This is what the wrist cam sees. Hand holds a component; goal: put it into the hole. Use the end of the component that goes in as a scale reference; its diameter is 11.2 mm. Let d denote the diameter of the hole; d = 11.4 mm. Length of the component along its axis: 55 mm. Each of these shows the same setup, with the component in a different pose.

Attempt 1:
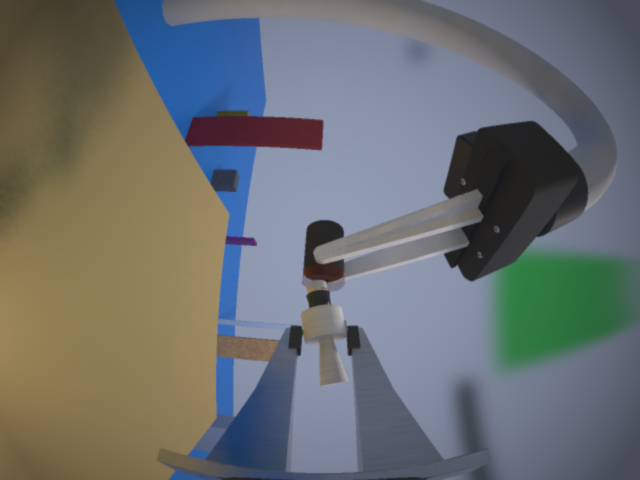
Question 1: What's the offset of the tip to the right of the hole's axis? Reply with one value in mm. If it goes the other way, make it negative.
-4.0
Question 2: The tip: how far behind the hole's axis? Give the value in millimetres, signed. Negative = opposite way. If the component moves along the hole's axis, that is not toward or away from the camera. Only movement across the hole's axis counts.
-16.0
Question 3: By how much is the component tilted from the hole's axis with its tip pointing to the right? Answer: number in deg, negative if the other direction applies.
-11
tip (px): (316, 284)
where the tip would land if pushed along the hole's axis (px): (316, 271)
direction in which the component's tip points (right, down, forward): [-0.17, -0.82, 0.55]

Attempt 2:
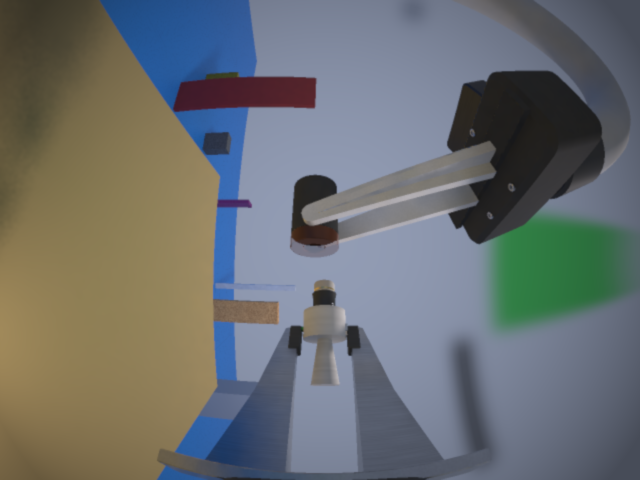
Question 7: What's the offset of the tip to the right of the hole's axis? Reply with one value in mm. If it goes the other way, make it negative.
5.4
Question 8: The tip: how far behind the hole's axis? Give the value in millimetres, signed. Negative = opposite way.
10.8
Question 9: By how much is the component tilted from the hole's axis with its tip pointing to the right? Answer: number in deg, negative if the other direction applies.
0
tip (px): (324, 283)
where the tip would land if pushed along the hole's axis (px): (324, 256)
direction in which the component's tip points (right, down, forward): [-0.01, -0.83, 0.56]

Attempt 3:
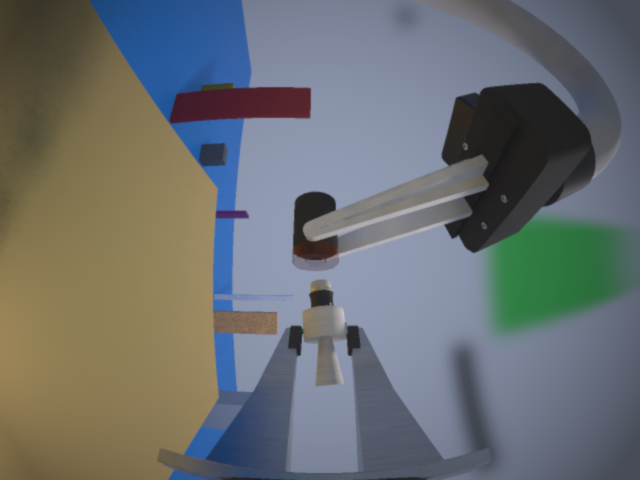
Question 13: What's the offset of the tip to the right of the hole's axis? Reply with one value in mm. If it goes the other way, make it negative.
2.4
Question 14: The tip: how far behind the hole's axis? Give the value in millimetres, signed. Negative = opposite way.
1.3
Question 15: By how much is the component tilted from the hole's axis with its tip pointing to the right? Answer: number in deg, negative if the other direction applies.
-4
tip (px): (320, 283)
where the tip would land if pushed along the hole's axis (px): (319, 263)
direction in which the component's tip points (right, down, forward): [-0.09, -0.85, 0.52]

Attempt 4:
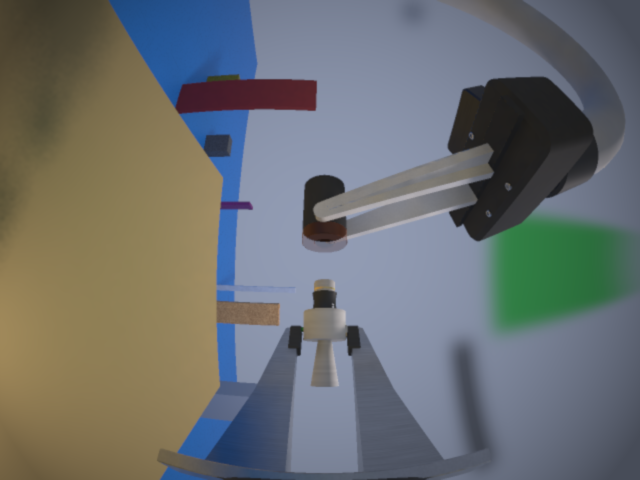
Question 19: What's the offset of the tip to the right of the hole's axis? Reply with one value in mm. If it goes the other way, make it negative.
0.0
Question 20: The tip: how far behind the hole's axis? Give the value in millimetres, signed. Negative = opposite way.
0.0
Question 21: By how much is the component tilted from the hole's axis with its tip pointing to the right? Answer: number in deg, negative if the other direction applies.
0
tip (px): (324, 281)
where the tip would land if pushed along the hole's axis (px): (324, 243)
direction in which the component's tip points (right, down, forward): [0.00, -0.90, 0.43]

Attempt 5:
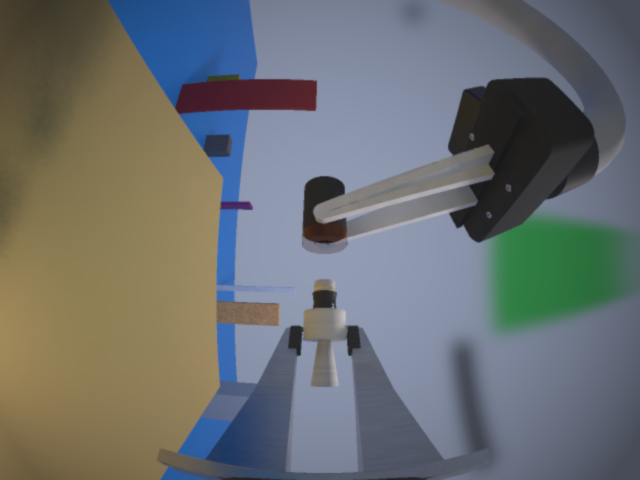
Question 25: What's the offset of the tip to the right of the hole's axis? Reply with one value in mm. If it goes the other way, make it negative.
0.0
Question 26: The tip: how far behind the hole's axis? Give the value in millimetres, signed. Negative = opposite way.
0.1
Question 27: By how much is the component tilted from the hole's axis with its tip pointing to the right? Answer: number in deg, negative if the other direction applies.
0
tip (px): (324, 281)
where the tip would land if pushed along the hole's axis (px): (324, 245)
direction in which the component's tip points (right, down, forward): [0.00, -0.90, 0.43]

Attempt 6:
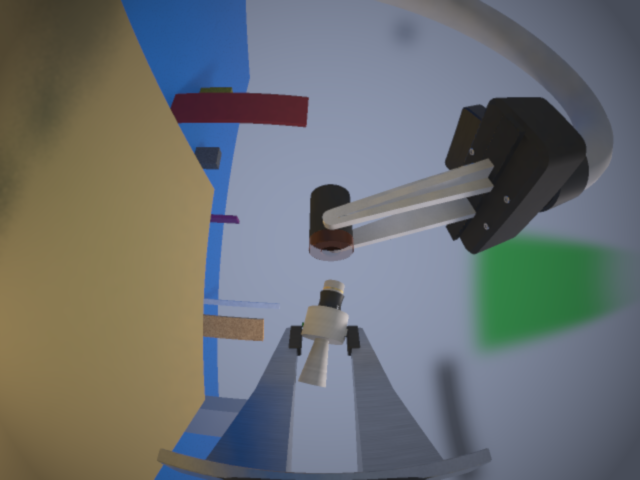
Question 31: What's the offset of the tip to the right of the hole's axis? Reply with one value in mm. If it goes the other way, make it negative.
1.5
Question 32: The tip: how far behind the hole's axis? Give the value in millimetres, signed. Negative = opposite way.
0.0
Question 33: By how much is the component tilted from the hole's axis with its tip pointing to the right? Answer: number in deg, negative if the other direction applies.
13
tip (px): (334, 283)
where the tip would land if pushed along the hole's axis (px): (333, 251)
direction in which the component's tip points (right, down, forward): [0.21, -0.85, 0.47]

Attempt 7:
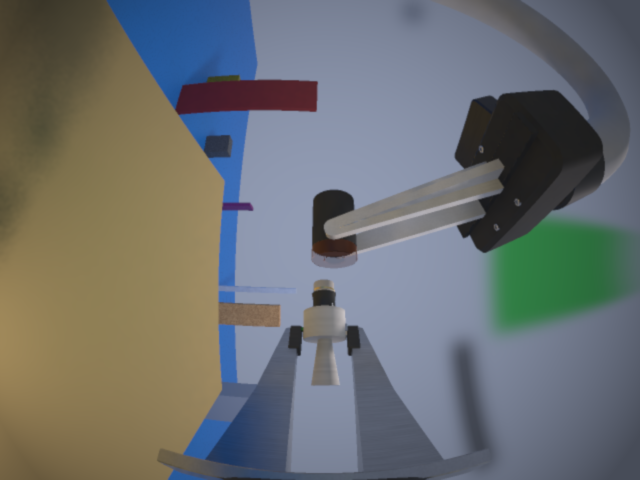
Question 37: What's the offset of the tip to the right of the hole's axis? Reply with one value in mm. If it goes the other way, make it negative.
-6.1
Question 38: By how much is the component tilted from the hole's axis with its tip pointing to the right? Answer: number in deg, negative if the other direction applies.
-1
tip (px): (323, 283)
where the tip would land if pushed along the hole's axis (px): (323, 260)
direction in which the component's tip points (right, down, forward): [-0.02, -0.85, 0.53]

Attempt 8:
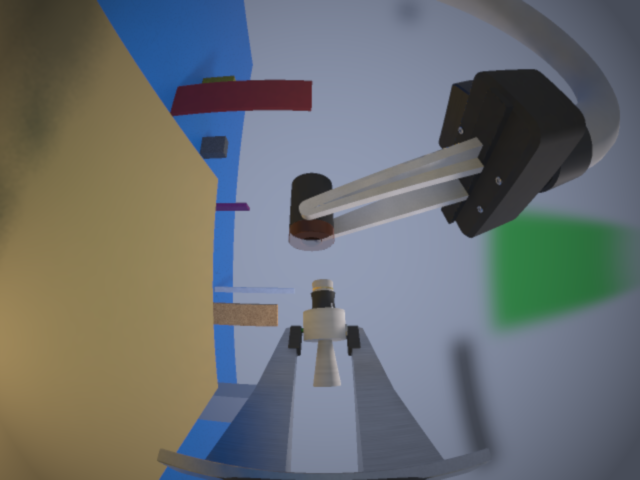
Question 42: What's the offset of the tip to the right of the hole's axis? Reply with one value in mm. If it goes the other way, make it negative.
6.0
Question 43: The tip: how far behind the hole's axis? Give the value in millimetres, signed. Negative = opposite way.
1.7
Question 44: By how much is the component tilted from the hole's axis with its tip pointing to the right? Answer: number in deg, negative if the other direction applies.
-2
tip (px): (322, 282)
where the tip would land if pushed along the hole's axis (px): (321, 243)
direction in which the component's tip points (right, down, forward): [-0.04, -0.90, 0.44]
